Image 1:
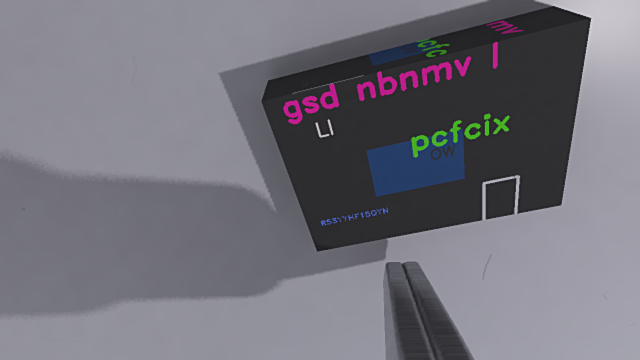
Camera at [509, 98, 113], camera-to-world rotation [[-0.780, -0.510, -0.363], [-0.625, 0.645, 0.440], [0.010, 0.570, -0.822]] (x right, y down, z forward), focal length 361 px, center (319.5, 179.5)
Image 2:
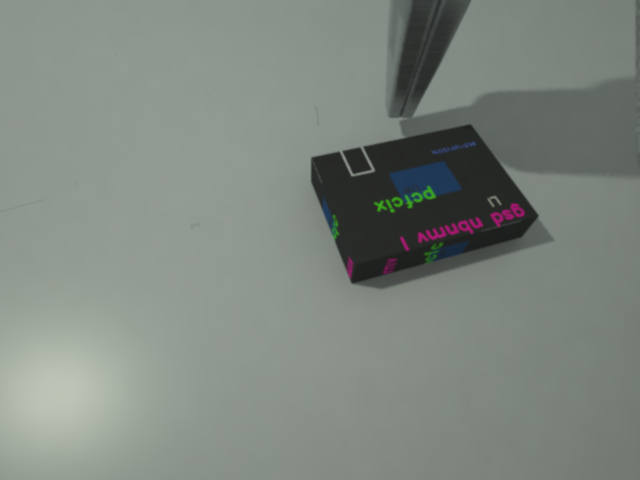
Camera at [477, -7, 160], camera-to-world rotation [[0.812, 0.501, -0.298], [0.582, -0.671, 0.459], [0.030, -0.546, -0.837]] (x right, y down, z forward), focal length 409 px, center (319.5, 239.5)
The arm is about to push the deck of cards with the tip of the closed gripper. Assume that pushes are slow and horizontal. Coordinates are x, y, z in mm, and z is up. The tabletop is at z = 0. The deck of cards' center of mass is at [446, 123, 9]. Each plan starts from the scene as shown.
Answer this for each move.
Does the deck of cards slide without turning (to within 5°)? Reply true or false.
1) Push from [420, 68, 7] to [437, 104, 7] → true
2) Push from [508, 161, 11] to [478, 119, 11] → false
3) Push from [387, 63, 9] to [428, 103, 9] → true
